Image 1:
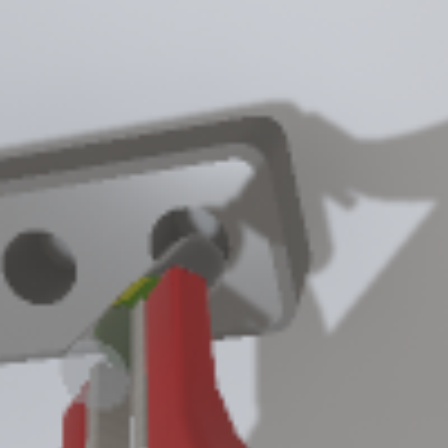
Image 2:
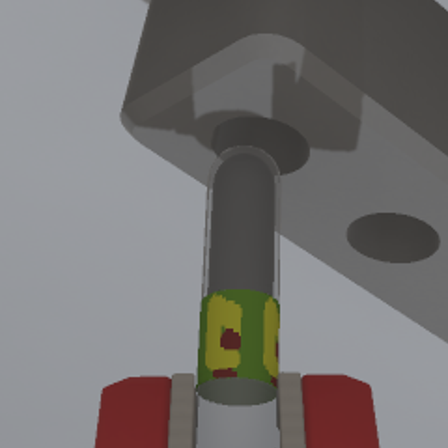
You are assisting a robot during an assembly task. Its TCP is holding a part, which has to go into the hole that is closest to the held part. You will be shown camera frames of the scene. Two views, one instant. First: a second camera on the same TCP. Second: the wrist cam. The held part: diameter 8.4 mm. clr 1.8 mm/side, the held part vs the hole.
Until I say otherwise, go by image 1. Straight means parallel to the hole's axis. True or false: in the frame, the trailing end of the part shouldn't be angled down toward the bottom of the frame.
True
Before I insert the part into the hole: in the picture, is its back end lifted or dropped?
Dropped
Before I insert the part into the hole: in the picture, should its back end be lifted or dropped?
Lifted
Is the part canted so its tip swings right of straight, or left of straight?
Right
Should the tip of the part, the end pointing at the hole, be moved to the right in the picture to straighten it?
No
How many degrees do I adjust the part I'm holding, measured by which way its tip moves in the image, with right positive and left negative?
-8°
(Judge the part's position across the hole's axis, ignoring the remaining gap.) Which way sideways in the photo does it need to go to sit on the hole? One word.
left
